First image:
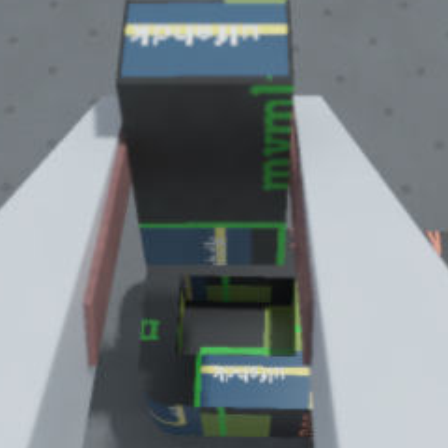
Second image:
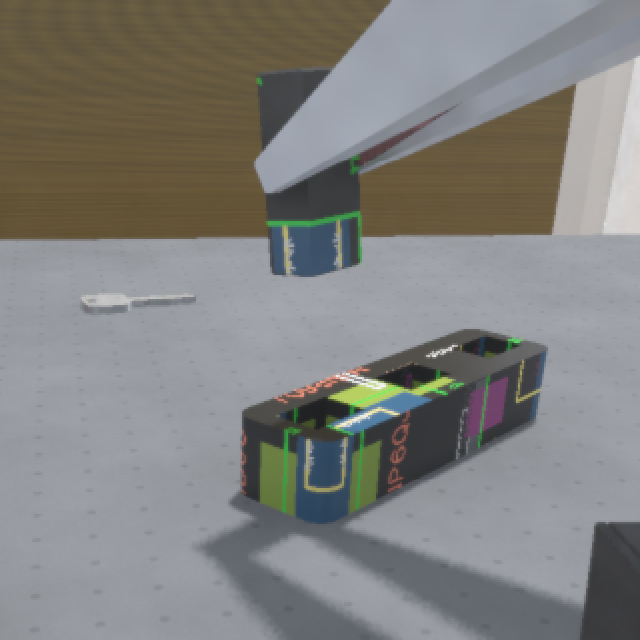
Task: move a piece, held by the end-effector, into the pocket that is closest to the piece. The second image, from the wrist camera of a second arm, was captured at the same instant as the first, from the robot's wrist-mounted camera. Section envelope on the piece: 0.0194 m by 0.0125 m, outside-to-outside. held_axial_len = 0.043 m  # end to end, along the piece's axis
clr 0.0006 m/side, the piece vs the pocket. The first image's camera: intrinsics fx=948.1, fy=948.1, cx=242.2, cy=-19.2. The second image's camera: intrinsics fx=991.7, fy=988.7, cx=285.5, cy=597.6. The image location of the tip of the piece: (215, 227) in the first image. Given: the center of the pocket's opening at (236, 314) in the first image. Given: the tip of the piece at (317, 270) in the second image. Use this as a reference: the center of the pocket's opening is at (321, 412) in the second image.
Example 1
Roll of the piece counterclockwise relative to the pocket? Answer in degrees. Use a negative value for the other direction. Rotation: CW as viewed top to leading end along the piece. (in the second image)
1
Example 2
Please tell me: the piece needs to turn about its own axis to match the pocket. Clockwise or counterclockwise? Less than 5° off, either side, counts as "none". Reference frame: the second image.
none
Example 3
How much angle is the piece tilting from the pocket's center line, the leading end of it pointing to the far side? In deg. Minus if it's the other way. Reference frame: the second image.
-4
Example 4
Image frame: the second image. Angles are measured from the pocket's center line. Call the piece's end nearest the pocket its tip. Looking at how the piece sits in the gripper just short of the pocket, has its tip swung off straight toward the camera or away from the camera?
Its tip has swung 4° toward the camera.
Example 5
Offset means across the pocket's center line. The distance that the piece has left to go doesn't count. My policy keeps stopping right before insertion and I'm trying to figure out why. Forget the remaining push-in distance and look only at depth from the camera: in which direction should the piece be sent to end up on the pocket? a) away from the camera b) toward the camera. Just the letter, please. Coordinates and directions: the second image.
a
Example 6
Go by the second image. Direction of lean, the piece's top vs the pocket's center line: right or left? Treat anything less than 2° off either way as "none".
left
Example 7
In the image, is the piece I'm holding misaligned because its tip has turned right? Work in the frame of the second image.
Yes
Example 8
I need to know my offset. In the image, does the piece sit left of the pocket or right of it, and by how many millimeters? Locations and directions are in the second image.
Left of it, 3 mm
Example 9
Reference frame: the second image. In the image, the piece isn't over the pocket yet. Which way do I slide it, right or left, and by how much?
Right, 3 mm
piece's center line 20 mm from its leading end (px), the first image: (211, 149)
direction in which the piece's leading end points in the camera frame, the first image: [0.00, 0.69, 0.72]
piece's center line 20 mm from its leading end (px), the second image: (312, 179)
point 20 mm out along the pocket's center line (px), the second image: (325, 335)
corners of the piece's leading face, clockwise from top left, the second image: (274, 275), (321, 263), (358, 265), (312, 277)
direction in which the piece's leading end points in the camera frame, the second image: [0.07, 0.89, 0.45]
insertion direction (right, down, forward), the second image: [-0.03, 0.86, 0.51]
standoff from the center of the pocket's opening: 36 mm
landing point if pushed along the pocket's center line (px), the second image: (310, 413)
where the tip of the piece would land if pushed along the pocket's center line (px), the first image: (220, 307)
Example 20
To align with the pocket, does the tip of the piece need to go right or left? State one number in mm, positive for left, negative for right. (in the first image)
-3
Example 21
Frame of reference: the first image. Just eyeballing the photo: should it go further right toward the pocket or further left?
It should go further right.
